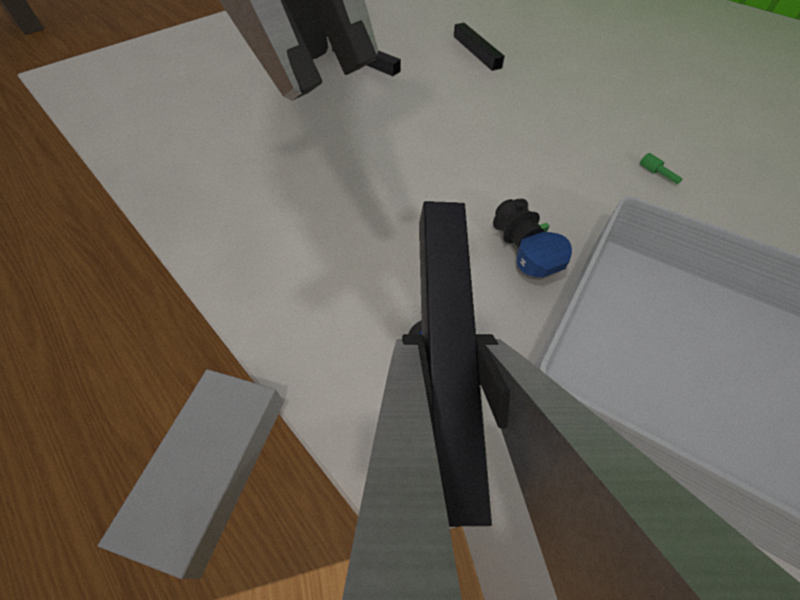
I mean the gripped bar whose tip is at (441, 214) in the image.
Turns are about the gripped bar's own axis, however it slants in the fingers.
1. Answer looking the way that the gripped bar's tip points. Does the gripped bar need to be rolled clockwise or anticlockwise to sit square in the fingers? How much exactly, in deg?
anticlockwise, 4°
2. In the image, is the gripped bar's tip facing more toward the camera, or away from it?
away
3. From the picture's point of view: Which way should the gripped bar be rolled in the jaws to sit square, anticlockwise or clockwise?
anticlockwise
